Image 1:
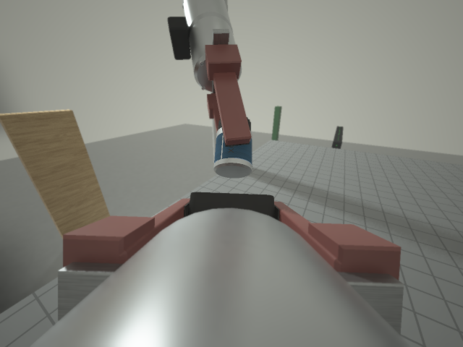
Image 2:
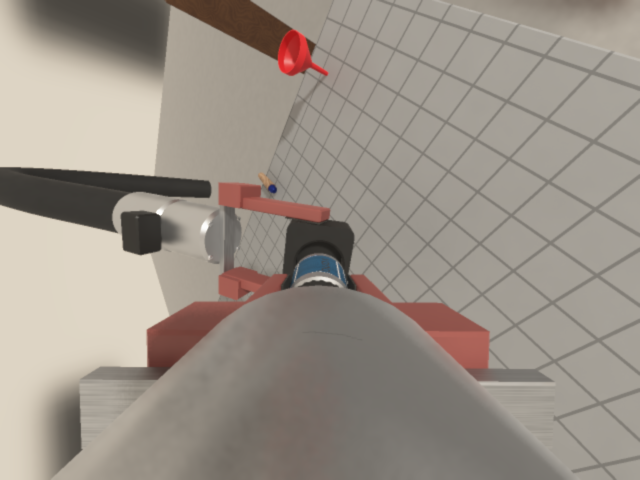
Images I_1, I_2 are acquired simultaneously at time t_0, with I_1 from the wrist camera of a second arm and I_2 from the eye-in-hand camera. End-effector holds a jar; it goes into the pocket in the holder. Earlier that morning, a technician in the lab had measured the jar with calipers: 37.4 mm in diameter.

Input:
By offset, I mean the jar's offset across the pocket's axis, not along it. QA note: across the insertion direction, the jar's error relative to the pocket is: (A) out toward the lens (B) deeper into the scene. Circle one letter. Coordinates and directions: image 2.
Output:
A
